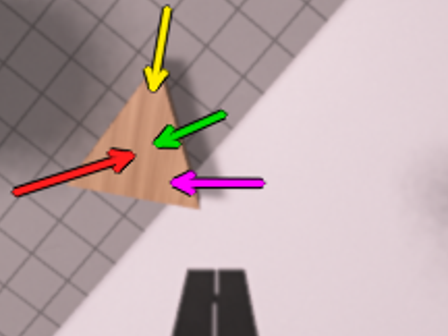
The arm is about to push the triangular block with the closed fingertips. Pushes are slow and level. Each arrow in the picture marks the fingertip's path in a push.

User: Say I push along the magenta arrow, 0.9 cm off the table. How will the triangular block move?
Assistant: It slides, and turns clockwise by about 25° (seen from above).
